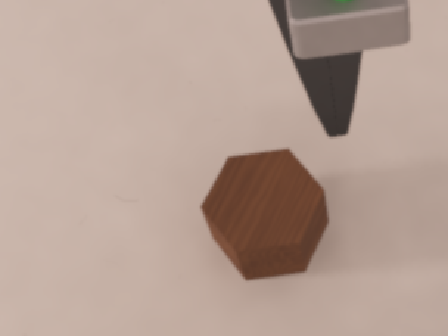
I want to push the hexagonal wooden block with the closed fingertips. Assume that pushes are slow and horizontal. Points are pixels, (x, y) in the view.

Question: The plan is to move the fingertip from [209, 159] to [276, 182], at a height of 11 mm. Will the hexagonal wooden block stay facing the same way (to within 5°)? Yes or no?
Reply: No
